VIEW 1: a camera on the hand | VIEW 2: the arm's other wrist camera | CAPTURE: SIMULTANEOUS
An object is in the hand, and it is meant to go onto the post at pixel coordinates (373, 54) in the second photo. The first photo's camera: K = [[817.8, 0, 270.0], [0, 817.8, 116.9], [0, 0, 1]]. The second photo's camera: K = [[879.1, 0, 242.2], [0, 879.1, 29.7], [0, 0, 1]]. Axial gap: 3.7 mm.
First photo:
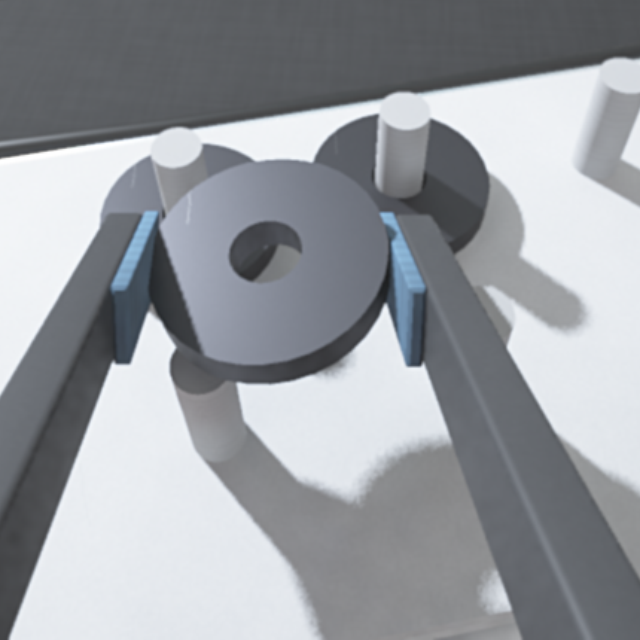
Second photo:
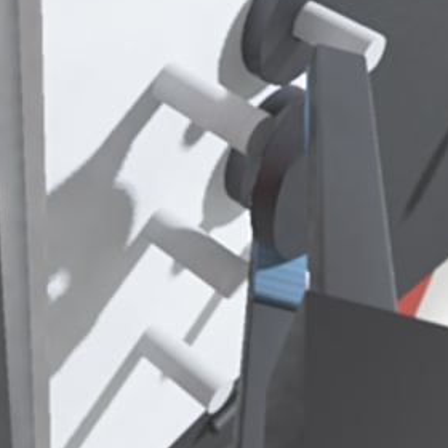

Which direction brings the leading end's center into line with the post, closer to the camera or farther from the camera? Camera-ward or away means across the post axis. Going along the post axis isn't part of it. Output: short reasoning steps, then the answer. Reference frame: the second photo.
The second photo: leading end at [297, 168], post at [373, 54]
The first photo: leading end at [272, 274], post at [176, 147]
Let g be the gap along the axis, d the offset away from the second photo's camera, and s the offset downward in the second photo
s ≈ 29.6 mm
In the second photo it looks -3.1 mm out along the axis: 0.93 g + 0.35 d - 0.03 s = -3.1
In the first photo it looks 10.0 mm across the axis (right is positive): 0.7 d + 0.72 s = 10.0
Solving: g = 3.7 mm, d = -16.2 mm
Answer: Farther
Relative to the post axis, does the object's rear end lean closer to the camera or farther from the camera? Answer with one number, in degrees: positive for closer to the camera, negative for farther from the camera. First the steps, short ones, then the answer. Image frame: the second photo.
Leading end at [297, 168]
10 mm back along its center line: [339, 187]
If it were straight, that would be at [337, 192]
The difference has a component of 0.6 px closer to the camera
At about 1.65 px/mm, that's 0.6 / 1.65 = 0.4 mm
Its rear end leans asin(0.4 / 10) = 2° that way, so its leading end points farther from the camera
Answer: 2
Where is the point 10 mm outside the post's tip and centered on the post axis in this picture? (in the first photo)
[167, 108]
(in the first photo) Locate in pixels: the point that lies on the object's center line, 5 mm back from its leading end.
[266, 255]
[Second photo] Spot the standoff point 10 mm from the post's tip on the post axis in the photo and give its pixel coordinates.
[411, 73]
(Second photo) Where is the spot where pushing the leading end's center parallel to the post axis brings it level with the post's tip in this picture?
[283, 159]
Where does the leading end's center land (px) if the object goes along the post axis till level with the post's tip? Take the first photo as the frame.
[273, 287]
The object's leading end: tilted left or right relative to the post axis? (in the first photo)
Right
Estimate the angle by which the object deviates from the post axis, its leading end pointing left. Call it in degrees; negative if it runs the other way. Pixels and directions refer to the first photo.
-7
